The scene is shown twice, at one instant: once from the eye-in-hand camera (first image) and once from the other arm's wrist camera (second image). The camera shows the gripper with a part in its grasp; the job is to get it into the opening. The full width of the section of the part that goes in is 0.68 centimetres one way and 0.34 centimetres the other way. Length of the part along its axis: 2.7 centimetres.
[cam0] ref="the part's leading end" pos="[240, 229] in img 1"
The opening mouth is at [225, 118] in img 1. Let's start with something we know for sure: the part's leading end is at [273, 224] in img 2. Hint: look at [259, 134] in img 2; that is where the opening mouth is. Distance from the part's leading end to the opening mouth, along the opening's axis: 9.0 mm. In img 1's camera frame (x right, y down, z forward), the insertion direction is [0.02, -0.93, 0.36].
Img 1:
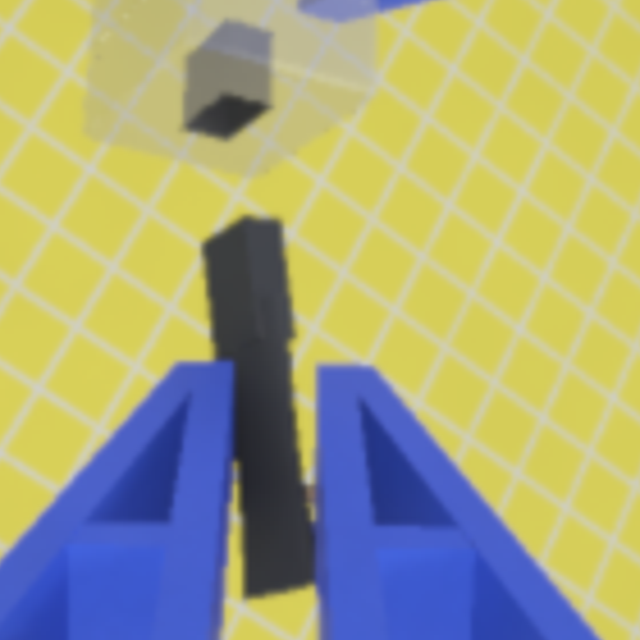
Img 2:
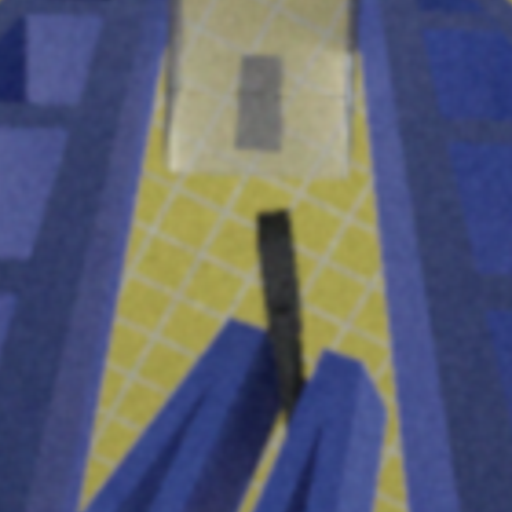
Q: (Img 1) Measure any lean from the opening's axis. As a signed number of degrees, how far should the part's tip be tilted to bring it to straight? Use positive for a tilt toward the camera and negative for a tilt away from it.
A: -4°
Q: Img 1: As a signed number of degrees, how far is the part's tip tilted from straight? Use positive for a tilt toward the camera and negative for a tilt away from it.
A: +4°
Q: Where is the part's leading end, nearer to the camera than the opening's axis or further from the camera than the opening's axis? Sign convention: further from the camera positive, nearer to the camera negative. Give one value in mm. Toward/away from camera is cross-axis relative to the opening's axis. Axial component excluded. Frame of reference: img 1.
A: +0.9
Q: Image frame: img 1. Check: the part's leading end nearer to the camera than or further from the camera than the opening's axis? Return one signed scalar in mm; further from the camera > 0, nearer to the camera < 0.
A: +0.9
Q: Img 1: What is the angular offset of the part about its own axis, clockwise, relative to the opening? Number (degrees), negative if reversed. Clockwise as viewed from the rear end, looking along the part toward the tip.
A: +1
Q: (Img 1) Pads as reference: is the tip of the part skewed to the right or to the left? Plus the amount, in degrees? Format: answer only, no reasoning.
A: 8 degrees left
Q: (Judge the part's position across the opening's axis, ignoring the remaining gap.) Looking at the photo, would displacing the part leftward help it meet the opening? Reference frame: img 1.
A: Yes
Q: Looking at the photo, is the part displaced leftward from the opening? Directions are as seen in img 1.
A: No
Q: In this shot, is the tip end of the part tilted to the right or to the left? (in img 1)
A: It's tilted to the left.
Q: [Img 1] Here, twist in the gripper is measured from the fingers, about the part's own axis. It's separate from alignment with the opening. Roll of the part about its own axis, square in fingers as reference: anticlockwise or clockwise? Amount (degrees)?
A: 31 degrees clockwise
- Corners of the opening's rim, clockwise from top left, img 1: [182, 128], [225, 94], [270, 106], [226, 140]
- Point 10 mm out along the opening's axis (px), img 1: [220, 236]
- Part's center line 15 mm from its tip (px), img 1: [262, 421]
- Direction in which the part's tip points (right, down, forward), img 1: [-0.12, -0.95, 0.29]
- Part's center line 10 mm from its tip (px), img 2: [285, 321]
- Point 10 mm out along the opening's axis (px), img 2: [254, 233]
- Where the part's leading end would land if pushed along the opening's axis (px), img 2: [277, 134]
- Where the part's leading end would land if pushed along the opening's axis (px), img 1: [244, 123]
